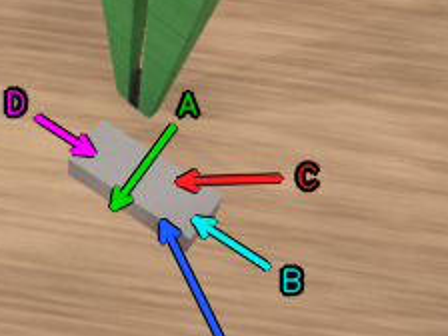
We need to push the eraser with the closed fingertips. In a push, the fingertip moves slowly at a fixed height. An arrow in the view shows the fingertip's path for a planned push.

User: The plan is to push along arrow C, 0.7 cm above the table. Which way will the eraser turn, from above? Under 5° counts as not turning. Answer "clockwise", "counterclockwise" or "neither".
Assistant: clockwise
